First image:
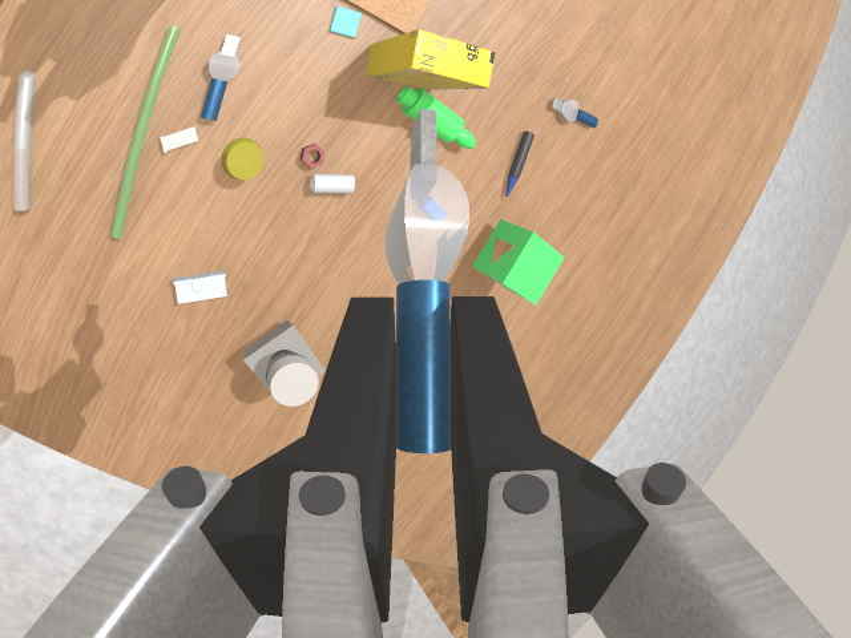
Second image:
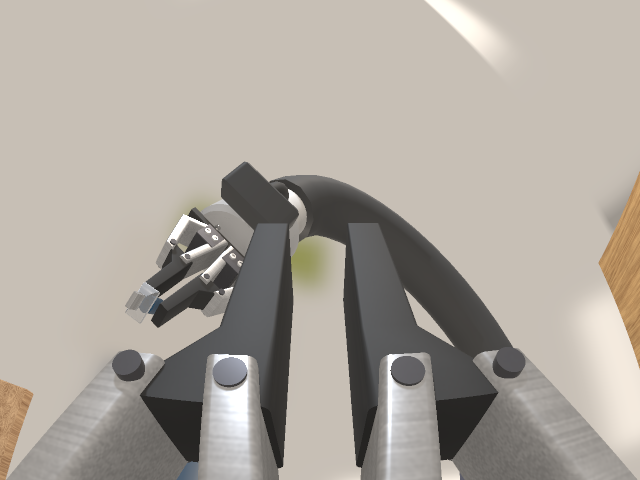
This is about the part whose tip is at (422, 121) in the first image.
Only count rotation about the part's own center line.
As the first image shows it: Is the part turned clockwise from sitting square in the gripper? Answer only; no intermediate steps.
Yes

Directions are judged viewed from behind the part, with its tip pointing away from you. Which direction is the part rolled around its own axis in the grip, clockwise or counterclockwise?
Clockwise
